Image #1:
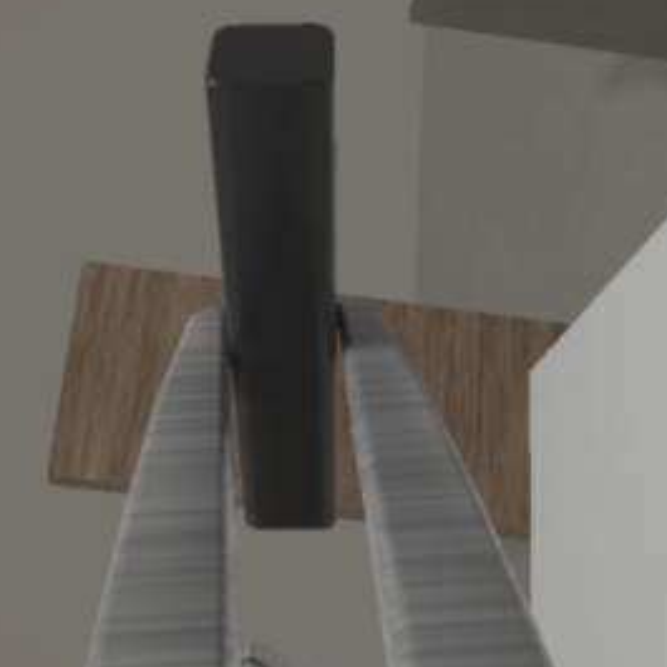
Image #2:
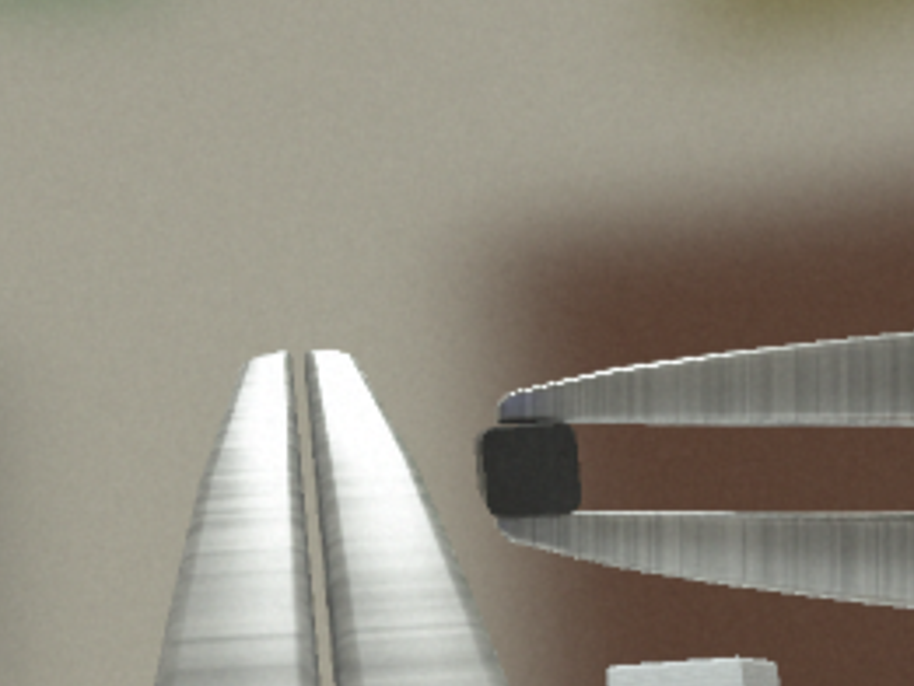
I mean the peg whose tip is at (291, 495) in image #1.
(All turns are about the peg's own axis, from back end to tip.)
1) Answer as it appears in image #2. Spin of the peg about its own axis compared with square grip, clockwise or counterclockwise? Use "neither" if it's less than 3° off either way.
Counterclockwise
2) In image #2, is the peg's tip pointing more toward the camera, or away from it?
Toward
